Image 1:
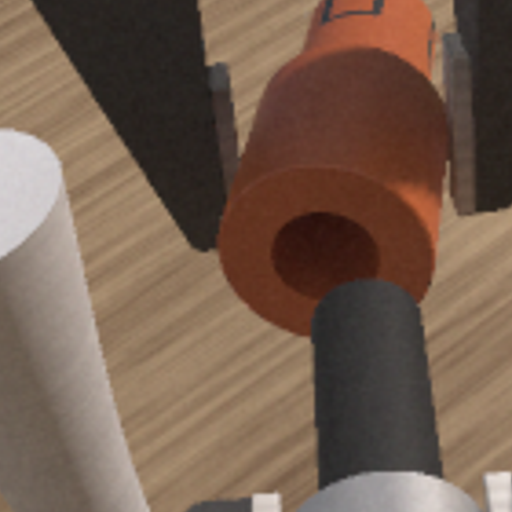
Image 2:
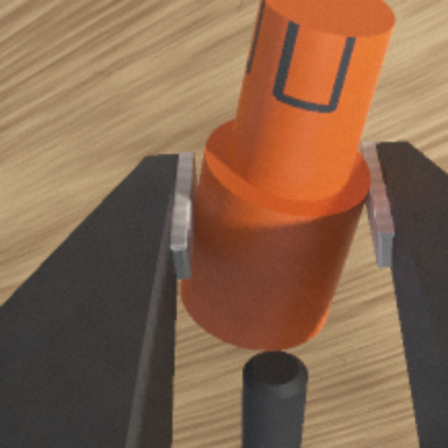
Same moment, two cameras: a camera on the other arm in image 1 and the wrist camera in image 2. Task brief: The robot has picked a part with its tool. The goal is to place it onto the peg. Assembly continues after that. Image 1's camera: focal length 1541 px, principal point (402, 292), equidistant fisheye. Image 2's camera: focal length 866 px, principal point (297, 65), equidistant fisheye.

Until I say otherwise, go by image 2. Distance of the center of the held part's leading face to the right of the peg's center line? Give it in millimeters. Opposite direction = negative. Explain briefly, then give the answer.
Leading end at (254, 296), peg at (275, 367)
Gap along the axis ≈ 12.7 mm
Pushed straight on, it lands at (252, 355)
Its miss has a component of 23.9 px to the left
Scale that way ≈ 6.69 px/mm
Offset = 23.9 / 6.69 = 3.6 mm
Answer: -3.6
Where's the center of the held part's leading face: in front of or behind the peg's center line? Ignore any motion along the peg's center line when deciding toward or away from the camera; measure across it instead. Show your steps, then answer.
Image 2: leading end at (254, 296), peg at (275, 367)
Image 1: leading end at (325, 257), peg at (365, 313)
Let g be the gap along the axis, d the offset away from image 2's camera, and s the offset to the right in image 2
s ≈ -3.6 mm
In image 2 it looks 10.0 mm out along the axis: 0.66 g + 0.75 d + 0.02 s = 10.0
In image 1 it looks 5.8 mm out along the axis: 0.61 g - 0.79 d + 0.04 s = 5.8
Solving: g = 12.7 mm, d = 2.3 mm
Answer: Behind
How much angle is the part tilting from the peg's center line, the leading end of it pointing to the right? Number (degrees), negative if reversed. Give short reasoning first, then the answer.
Leading end at (254, 296)
30 mm back along its center line: (299, 121)
If it were straight, that would be at (260, 117)
The difference has a component of 38.7 px to the right
At about 8.24 px/mm, that's 38.7 / 8.24 = 4.7 mm
Its tail end leans asin(4.7 / 30) = 9° that way, so its leading end points to the left
Answer: -9
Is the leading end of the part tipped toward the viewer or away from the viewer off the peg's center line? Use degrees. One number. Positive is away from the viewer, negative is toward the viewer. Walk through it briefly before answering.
If it were straight, the part would be seen about 46° from end-on
It's seen about 47° from end-on
Its tail end leans 47 - 46 = 1° away from the viewer, so its leading end points toward the viewer
Answer: -1
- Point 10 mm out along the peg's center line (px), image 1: (360, 249)
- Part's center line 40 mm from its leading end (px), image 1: (367, 58)
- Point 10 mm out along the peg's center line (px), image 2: (278, 321)
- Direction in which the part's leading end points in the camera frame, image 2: [-0.21, 0.86, 0.47]
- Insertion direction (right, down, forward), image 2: [-0.06, 0.87, 0.48]
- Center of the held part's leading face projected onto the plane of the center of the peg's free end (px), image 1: (329, 338)
